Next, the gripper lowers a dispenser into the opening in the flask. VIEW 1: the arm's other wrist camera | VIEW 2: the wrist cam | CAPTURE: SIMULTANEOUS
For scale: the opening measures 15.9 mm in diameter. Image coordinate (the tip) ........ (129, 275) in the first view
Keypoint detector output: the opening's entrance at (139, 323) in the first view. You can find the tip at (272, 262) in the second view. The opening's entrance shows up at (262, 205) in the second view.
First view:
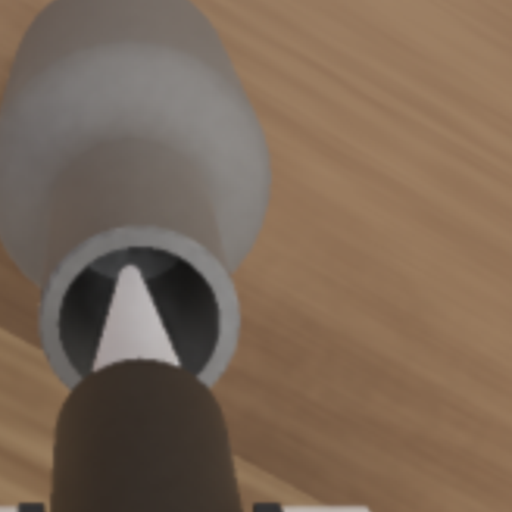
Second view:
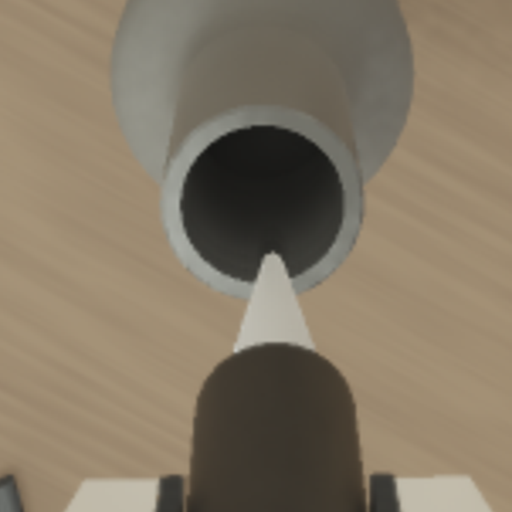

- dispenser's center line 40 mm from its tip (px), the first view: (142, 462)
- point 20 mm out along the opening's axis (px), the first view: (145, 409)
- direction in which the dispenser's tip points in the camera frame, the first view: [0.00, -0.21, 0.98]
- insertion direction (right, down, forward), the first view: [0.00, -0.21, 0.98]
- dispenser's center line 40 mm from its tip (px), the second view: (275, 440)
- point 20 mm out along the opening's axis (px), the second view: (262, 275)
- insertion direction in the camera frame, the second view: [-0.03, -0.17, 0.98]
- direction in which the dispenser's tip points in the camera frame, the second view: [-0.03, -0.17, 0.98]
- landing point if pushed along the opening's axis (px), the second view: (272, 258)
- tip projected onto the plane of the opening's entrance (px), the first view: (129, 271)
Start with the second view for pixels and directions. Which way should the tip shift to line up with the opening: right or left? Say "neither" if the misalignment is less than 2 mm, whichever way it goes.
neither
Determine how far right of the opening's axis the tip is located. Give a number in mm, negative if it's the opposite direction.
0.9
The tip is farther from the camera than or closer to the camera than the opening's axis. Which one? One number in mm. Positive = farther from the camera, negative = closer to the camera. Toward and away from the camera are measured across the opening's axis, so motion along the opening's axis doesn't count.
5.4
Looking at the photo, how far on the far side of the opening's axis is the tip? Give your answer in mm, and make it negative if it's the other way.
5.4
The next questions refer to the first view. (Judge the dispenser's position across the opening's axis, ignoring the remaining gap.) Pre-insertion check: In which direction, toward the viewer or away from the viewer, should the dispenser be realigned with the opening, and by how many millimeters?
Away from the viewer, 5.4 mm
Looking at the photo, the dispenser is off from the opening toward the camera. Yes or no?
Yes
